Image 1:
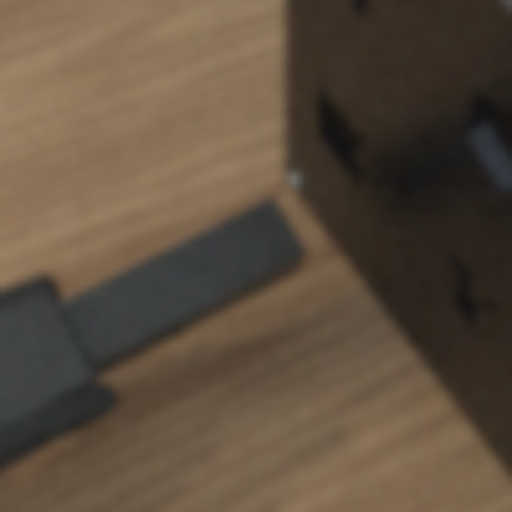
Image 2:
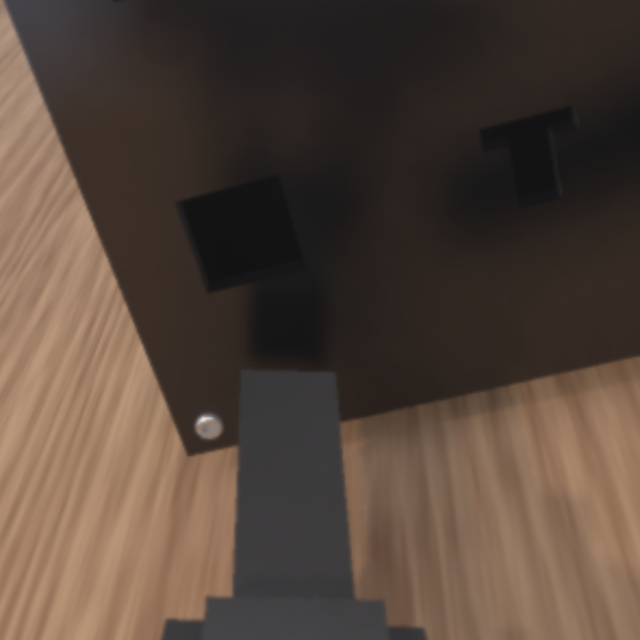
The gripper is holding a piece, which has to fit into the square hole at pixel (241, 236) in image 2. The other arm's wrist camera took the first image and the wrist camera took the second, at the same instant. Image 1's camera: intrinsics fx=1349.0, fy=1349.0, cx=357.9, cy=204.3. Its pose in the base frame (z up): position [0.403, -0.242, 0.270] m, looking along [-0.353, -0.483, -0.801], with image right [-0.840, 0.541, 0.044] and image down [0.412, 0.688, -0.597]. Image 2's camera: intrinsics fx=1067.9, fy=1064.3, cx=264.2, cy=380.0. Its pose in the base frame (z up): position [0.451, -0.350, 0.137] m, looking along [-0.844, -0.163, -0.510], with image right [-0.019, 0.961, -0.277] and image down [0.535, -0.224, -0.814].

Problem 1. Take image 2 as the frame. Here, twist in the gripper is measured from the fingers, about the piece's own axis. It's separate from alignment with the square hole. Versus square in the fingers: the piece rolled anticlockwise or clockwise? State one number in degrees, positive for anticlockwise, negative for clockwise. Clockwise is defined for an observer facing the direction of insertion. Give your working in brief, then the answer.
Across its leading end, its midline runs from (240, 407) to (332, 409)
Square in the fingers, that would run from (240, 407) to (332, 409)
So it's rolled about 0°
Final answer: 0

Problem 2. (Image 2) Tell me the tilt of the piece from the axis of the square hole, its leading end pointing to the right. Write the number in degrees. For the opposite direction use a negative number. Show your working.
Leading end at (286, 408)
30 mm back along its center line: (289, 553)
If it were straight, that would be at (286, 547)
The difference has a component of 3.6 px to the right
At about 8.34 px/mm, that's 3.6 / 8.34 = 0.4 mm
Its back end leans asin(0.4 / 30) = 1° that way, so its leading end points to the left
Final answer: -1

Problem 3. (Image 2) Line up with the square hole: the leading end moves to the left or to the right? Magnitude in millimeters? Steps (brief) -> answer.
Leading end at (286, 408), square hole at (241, 236)
Gap along the axis ≈ 11.4 mm
Pushed straight in, it lands at (286, 366)
Its miss has a component of 50.0 px to the right
Scale that way ≈ 6.8 px/mm
Offset = 50.0 / 6.8 = 7.4 mm
Final answer: Left, 7.4 mm

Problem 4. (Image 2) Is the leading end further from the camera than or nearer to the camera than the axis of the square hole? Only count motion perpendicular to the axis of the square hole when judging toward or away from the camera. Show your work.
Image 2: leading end at (286, 408), square hole at (241, 236)
Image 1: leading end at (286, 234), square hole at (338, 136)
Let g be the gap along the axis, d the offset away from image 2's camera, and s the offset to the right in image 2
s ≈ 7.4 mm
In image 2 it looks 23.8 mm out along the axis: 0.42 g + 0.91 d - 0.05 s = 23.8
In image 1 it looks 17.3 mm out along the axis: 0.93 g + 0.35 d - 0.1 s = 17.3
Solving: g = 11.4 mm, d = 21.3 mm
Final answer: Further

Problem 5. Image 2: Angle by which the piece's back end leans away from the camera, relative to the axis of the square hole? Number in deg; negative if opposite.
+2

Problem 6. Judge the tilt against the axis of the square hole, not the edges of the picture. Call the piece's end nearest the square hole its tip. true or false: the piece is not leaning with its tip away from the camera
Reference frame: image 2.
true

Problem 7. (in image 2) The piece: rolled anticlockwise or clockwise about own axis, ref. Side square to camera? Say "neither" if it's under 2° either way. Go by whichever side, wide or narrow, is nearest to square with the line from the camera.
Clockwise

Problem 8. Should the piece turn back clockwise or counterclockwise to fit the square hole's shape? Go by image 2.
counterclockwise
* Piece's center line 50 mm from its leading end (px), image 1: (52, 355)
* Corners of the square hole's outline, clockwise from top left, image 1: (318, 82), (362, 137), (358, 188), (316, 135)
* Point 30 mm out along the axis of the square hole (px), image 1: (195, 202)
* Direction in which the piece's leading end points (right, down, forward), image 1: [0.84, -0.44, 0.33]
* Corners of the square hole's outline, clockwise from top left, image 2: (174, 202), (278, 174), (306, 269), (207, 293)
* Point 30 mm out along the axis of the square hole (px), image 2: (232, 342)
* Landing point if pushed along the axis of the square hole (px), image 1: (335, 210)
